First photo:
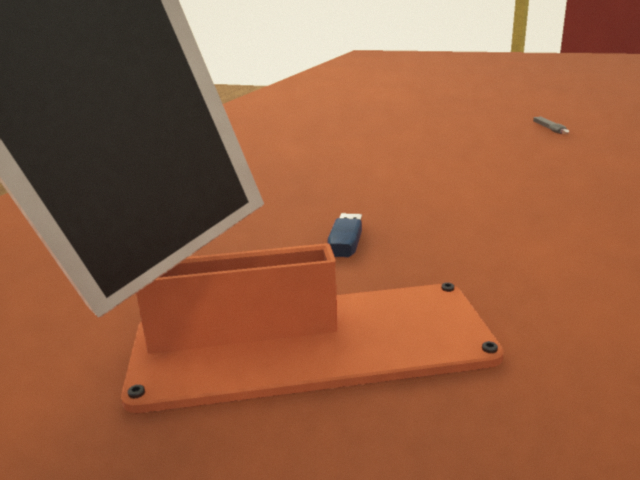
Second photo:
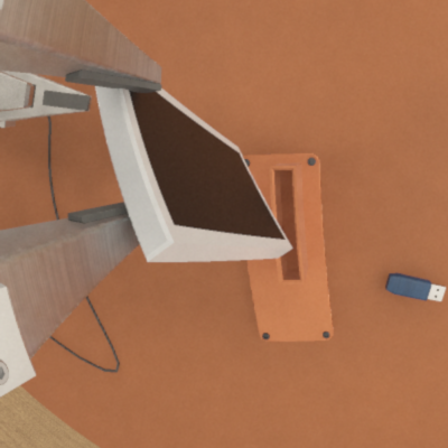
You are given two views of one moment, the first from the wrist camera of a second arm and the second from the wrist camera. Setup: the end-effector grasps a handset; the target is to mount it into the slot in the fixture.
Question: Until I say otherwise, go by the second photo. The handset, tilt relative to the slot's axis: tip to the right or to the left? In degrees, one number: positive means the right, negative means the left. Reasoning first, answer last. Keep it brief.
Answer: Tip at [256, 201]
50 mm back along its center line: [218, 185]
If it were straight, that would be at [231, 218]
The difference has a component of 13.1 px to the left
At about 2.07 px/mm, that's 13.1 / 2.07 = 6.3 mm
Its back end leans asin(6.3 / 50) = 7° that way, so its tip points to the right
=> 7
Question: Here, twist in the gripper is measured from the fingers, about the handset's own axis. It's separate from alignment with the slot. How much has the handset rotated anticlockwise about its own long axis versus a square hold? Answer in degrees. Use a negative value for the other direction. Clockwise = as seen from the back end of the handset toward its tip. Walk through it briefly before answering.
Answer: Across its tip, its midline runs from [250, 205] to [262, 197]
Square in the fingers, that would run from [249, 201] to [263, 201]
So it's rolled about 32° anticlockwise
=> 32
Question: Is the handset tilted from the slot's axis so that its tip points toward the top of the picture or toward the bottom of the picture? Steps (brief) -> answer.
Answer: Tip at [256, 201]
50 mm back along its center line: [218, 185]
If it were straight, that would be at [231, 218]
The difference has a component of 31.4 px toward the top of the picture
At about 2.3 px/mm, that's 31.4 / 2.3 = 13.7 mm
Its back end leans asin(13.7 / 50) = 16° that way, so its tip points toward the bottom of the picture
=> down
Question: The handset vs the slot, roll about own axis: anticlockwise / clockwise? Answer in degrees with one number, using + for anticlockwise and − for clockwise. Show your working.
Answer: Across its tip, its midline runs from [250, 205] to [262, 197]
Matched to the slot, that would run from [249, 201] to [263, 201]
So it's rolled about 31° anticlockwise
=> 31
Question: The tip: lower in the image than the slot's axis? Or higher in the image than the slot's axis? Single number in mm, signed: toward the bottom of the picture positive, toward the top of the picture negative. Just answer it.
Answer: -17.5
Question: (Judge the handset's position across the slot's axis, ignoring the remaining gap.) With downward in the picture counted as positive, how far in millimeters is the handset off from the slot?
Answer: -17.5 mm
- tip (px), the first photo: [181, 254]
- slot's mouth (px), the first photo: [236, 261]
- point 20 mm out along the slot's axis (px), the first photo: [231, 212]
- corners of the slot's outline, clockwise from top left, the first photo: [145, 264], [323, 246], [327, 259], [141, 277]
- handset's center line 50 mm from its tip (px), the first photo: [110, 123]
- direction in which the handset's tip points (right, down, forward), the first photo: [0.28, 0.79, 0.54]
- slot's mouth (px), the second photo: [286, 227]
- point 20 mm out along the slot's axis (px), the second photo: [280, 235]
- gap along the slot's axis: 12.0 mm
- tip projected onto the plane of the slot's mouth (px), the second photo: [260, 198]
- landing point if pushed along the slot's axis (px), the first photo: [186, 285]
